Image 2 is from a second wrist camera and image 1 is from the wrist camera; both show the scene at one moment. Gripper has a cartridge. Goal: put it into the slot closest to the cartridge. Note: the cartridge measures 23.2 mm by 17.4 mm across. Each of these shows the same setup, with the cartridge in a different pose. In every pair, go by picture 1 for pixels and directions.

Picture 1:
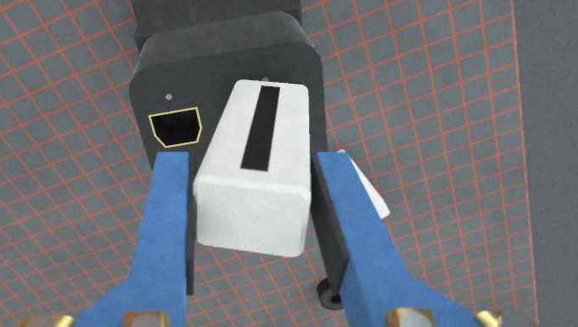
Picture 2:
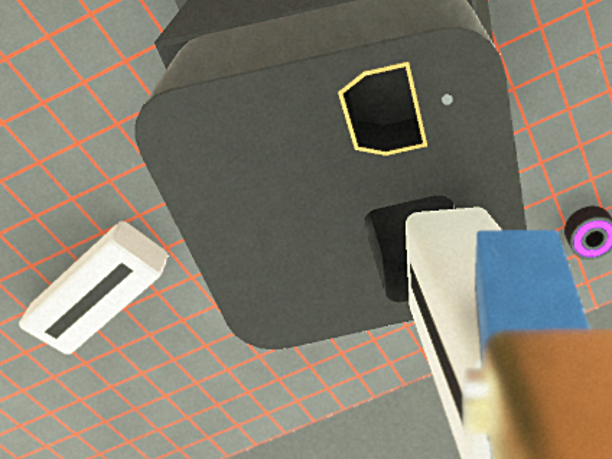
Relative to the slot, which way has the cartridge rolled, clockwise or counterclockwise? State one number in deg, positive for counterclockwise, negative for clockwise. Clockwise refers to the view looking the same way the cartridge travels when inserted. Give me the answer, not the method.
-11.3
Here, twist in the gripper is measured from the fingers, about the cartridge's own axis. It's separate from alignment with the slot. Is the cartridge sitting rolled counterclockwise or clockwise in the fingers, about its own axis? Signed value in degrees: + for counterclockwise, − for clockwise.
-0.5
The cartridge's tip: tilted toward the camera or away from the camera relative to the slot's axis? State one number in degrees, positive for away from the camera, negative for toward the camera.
8.2
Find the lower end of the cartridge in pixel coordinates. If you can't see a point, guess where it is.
(269, 106)
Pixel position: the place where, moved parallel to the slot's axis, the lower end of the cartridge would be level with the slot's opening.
(267, 97)
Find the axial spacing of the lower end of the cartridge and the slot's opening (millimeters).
6.1

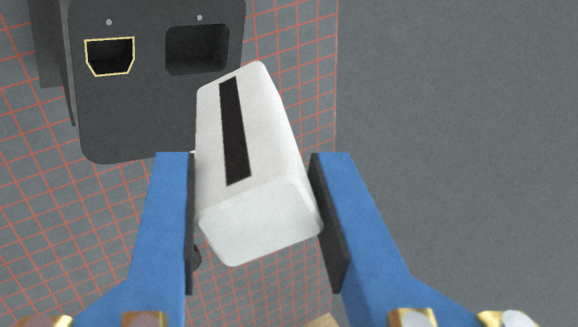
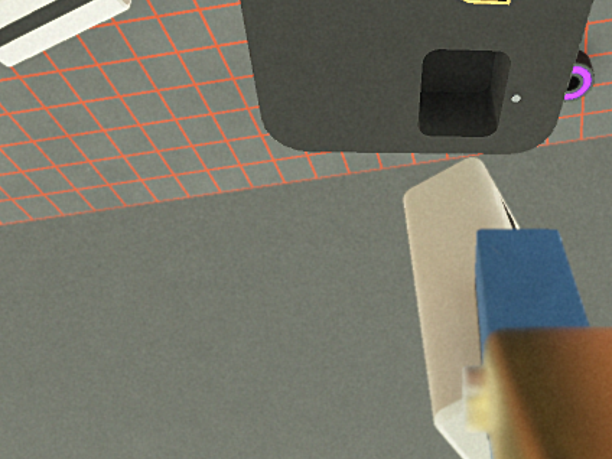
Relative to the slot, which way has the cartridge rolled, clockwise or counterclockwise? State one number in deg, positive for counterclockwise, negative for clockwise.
31.4
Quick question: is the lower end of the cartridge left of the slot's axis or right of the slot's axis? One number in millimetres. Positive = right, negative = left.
1.8
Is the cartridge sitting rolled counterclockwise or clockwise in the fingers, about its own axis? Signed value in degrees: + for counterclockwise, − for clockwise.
28.7
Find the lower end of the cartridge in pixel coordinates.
(238, 95)
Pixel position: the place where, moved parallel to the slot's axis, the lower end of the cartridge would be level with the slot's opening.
(202, 56)
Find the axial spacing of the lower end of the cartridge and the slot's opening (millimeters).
33.8

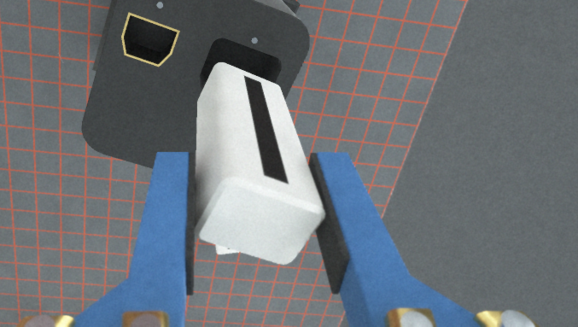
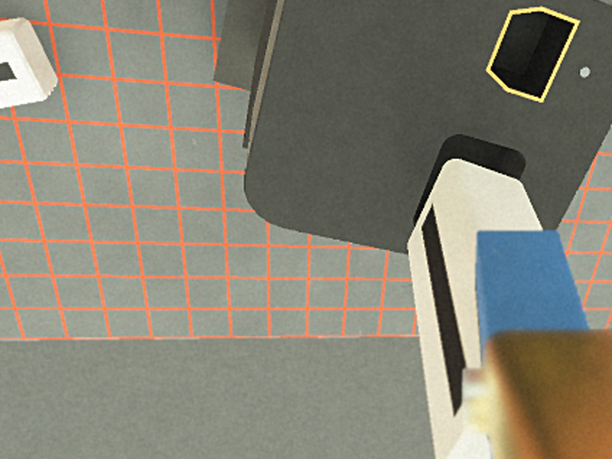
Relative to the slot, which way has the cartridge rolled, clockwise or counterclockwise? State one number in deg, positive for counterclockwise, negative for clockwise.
-2.9
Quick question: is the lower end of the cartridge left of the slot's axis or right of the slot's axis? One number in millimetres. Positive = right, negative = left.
-2.1
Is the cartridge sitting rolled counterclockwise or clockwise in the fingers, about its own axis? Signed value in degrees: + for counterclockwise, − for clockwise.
-23.1
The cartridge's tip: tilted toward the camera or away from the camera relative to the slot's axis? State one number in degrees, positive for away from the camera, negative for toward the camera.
-2.8
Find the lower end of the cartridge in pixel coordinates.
(238, 95)
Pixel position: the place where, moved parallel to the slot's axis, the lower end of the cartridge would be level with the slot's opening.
(235, 83)
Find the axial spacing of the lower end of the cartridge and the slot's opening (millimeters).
10.8
